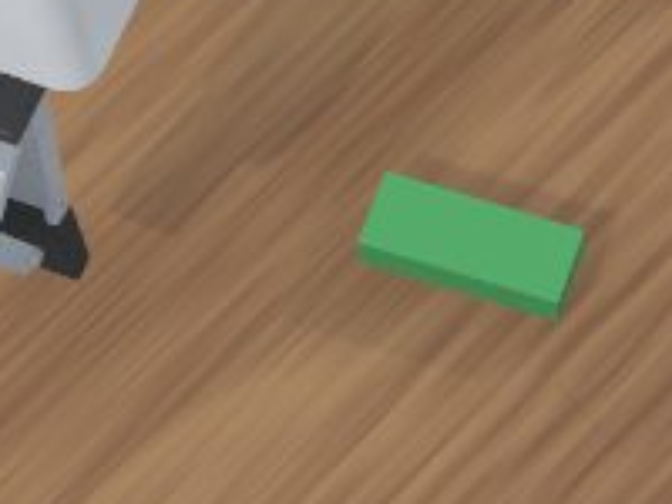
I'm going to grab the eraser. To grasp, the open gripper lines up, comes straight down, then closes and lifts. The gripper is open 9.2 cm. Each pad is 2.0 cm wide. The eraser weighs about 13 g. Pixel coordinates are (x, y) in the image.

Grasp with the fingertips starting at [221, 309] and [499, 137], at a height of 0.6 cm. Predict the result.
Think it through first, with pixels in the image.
Way in: clear.
The fingers overlap it by 0.7 cm from their tips.
They meet a corner or a slope.
That's too steep for friction to hold.
Answer: It slips out as the fingers close.
